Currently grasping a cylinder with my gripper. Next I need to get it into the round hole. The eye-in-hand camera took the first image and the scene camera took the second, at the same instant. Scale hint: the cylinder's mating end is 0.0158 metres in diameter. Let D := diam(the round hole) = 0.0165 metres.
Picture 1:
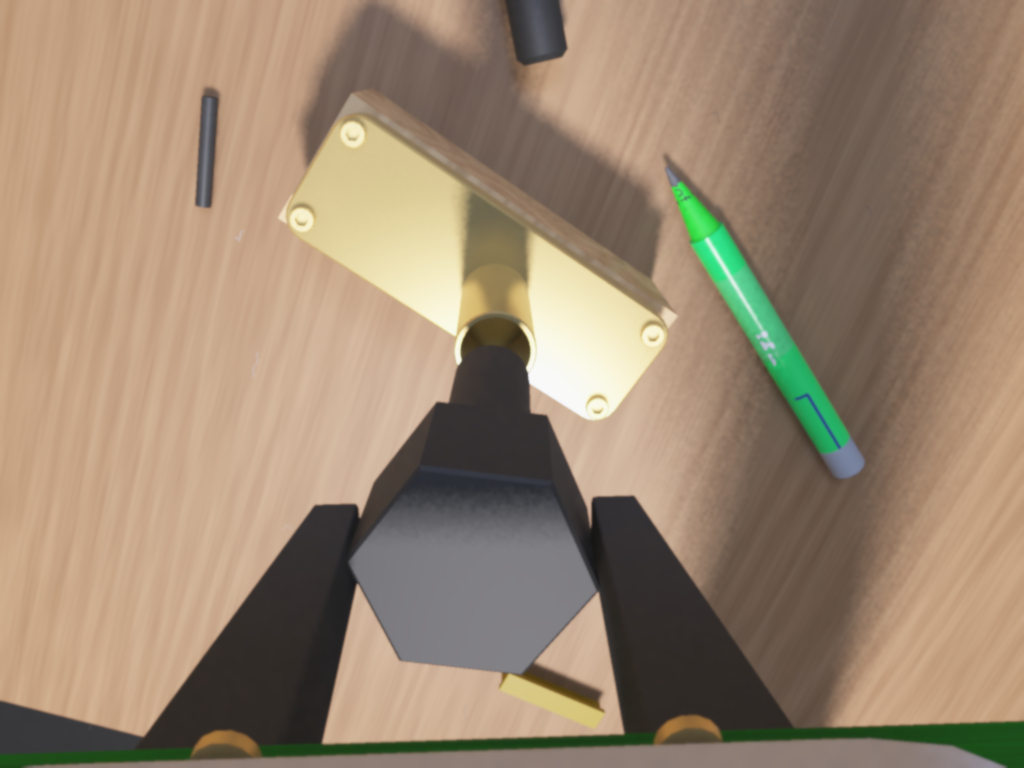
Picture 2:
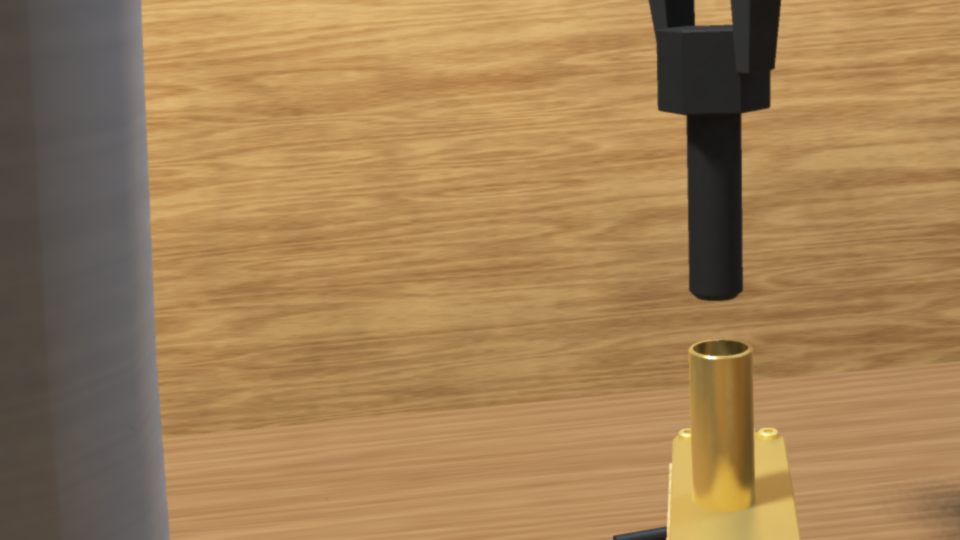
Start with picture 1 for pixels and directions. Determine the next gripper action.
Shift the cylinder 0.7 mm right and 0.6 mm towards the camera. Then slide it straight in.
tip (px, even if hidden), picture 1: (492, 378)
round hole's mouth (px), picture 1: (495, 351)
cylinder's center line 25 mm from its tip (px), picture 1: (488, 420)
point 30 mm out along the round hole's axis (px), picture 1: (495, 400)
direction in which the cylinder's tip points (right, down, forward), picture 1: [0.01, -0.31, 0.95]
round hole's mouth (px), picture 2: (720, 348)
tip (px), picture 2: (716, 296)
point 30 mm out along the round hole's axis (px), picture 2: (718, 250)
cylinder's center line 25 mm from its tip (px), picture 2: (715, 213)
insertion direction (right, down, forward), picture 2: [0.06, 0.97, 0.24]
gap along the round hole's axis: 15.9 mm
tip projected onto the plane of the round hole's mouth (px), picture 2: (717, 347)
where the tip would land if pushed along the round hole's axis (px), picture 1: (492, 354)
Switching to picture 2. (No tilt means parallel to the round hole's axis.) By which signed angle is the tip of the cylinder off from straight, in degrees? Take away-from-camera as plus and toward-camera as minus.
-3°
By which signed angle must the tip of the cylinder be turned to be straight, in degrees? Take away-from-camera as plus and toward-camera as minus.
+3°
